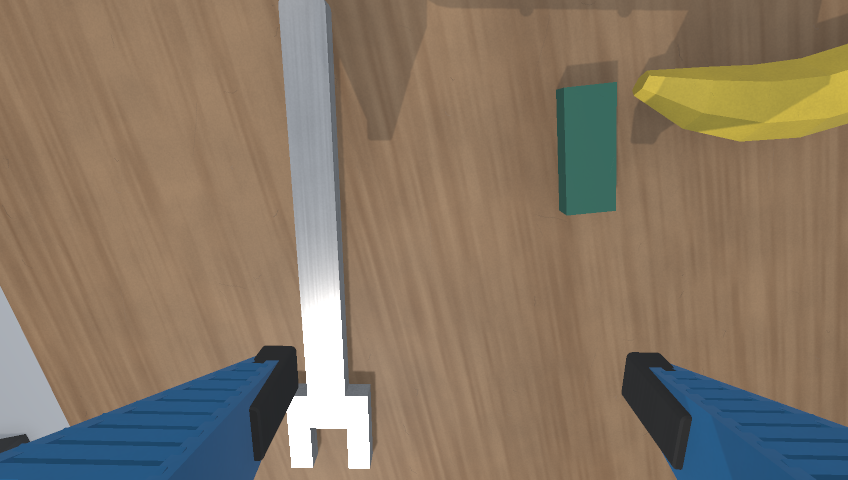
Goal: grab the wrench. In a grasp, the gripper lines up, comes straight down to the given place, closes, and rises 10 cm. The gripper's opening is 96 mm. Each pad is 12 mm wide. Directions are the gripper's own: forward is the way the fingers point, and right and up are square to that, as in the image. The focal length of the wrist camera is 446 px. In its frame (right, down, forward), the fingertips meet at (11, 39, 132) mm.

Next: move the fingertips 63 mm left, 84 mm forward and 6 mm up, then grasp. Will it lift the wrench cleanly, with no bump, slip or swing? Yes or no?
Yes

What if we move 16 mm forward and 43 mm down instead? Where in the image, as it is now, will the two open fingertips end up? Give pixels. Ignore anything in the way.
(317, 453) and (589, 459)

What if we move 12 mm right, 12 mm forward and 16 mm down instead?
(347, 392) and (639, 397)

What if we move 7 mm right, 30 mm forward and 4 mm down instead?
(340, 333) and (606, 338)

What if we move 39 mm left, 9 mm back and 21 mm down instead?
(159, 446) and (490, 453)

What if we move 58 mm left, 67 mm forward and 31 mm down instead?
(218, 347) and (427, 351)

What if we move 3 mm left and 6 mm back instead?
(281, 378) and (621, 385)

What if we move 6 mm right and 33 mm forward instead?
(340, 320) and (602, 324)

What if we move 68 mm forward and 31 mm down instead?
(344, 349) and (552, 353)
